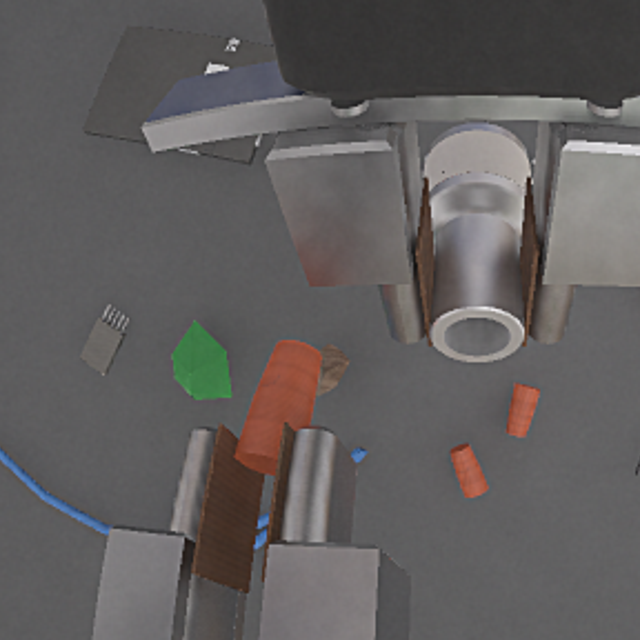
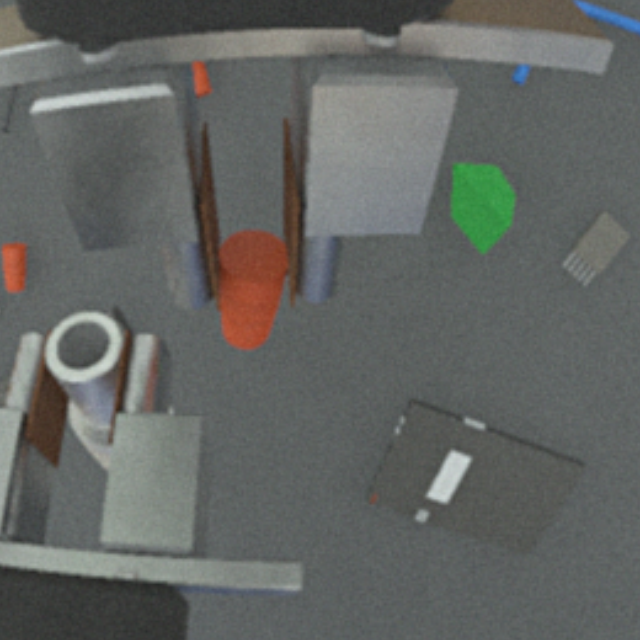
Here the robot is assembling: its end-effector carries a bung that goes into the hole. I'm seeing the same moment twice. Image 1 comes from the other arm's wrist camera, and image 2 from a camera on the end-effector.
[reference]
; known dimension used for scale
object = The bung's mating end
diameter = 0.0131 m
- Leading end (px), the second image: [246, 329]
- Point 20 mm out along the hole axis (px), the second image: [57, 296]
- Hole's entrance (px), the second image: [82, 344]
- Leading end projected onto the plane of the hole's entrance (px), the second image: [246, 331]
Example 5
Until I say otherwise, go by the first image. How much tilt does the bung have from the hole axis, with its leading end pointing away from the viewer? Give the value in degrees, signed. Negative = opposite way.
-3
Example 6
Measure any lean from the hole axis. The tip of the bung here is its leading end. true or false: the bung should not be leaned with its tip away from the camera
false
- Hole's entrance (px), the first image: [477, 337]
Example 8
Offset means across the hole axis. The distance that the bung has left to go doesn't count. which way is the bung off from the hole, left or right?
left
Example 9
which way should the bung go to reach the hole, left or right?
right
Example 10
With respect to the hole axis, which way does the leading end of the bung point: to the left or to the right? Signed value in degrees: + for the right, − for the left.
6
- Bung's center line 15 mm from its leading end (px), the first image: [280, 415]
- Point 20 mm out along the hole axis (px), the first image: [477, 426]
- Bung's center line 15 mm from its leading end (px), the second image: [250, 290]
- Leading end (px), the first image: [298, 353]
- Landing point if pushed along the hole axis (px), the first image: [299, 350]
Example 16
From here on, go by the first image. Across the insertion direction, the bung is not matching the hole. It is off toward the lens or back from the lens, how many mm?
Back from the lens, 12.2 mm.
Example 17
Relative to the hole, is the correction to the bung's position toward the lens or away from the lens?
Toward the lens
